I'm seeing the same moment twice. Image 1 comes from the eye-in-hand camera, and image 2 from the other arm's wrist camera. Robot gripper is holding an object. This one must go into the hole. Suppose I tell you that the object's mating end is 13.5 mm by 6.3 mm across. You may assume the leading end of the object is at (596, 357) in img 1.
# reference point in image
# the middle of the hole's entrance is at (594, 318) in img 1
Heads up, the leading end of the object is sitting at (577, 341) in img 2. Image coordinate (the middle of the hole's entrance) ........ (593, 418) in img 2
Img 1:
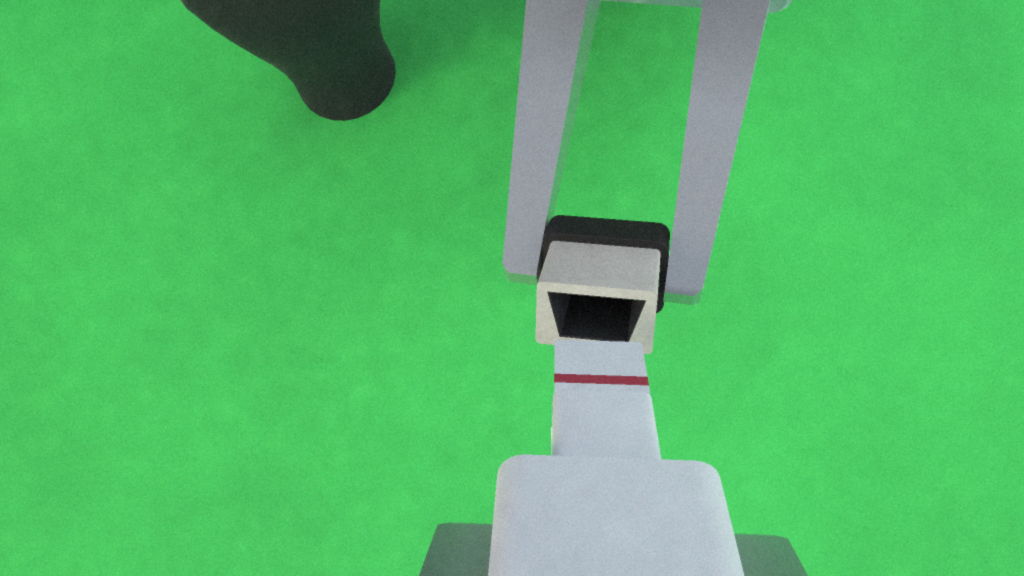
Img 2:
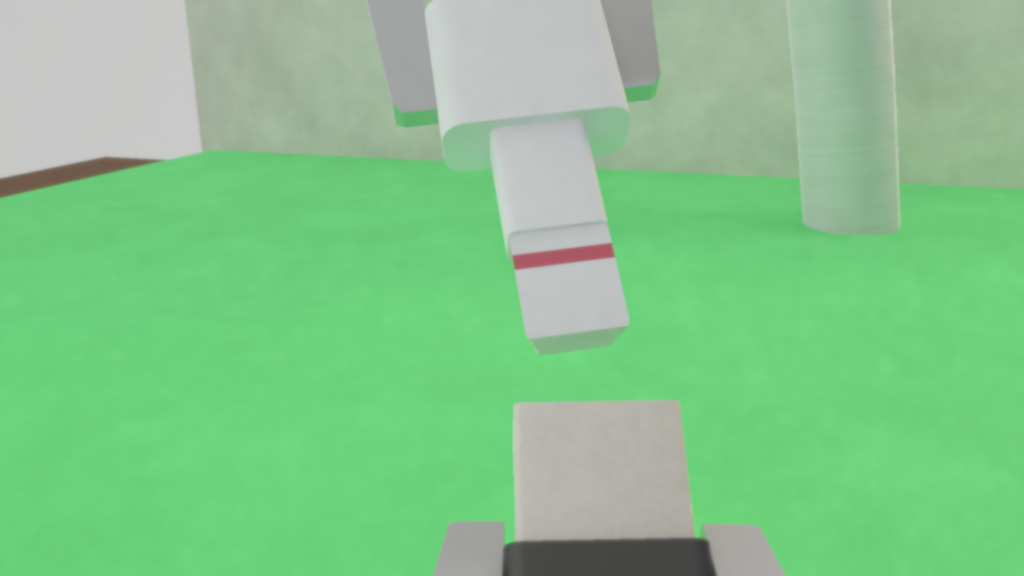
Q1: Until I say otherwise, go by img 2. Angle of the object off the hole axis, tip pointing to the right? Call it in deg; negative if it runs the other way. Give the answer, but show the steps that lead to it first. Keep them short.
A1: Tip at (577, 341)
50 mm back along its center line: (518, 50)
If it were straight, that would be at (559, 49)
The difference has a component of 40.6 px to the left
At about 6.43 px/mm, that's 40.6 / 6.43 = 6.3 mm
Its tail end leans asin(6.3 / 50) = 7° that way, so its tip points to the right
Answer: +7
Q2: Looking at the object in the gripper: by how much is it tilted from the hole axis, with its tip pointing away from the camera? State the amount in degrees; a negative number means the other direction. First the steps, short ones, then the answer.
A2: Tip at (577, 341)
50 mm back along its center line: (518, 50)
If it were straight, that would be at (559, 49)
The difference has a component of 4.1 px nearer to the camera
At about 4.47 px/mm, that's 4.1 / 4.47 = 0.9 mm
Its tail end leans asin(0.9 / 50) = 1° that way, so its tip points further from the camera
Answer: +1
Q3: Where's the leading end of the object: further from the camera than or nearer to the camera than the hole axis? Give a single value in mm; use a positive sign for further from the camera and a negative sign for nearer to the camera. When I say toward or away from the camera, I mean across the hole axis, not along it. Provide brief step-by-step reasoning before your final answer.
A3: Img 2: tip at (577, 341), hole at (593, 418)
Img 1: tip at (596, 357), hole at (594, 318)
Let g be the gap along the axis, d the offset away from img 2's camera, and s the offset to the right in img 2
s ≈ -1.4 mm
In img 2 it looks 10.0 mm out along the axis: 0.94 g - 0.33 d = 10.0
In img 1 it looks 5.9 mm out along the axis: 0.49 g + 0.87 d = 5.9
Solving: g = 10.9 mm, d = 0.7 mm
Answer: +0.7
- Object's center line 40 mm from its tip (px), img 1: (610, 536)
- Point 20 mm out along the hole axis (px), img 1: (582, 384)
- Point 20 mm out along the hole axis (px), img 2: (583, 276)
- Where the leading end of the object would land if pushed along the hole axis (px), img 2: (581, 420)
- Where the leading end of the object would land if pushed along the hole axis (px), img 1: (602, 323)
